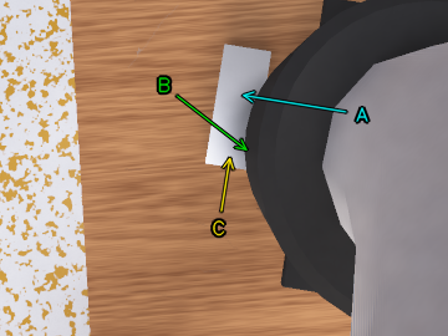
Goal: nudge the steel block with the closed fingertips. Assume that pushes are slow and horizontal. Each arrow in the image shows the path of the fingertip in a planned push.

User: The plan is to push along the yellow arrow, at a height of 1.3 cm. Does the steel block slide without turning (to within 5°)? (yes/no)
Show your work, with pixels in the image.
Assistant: The push goes from (221, 211) to (229, 158).
In the image, it goes mostly up.
The center of mass is at (237, 107).
The push's line passes through the center of mass.
Pushing up, through the center of mass, slides it with almost no turn.
Answer: yes
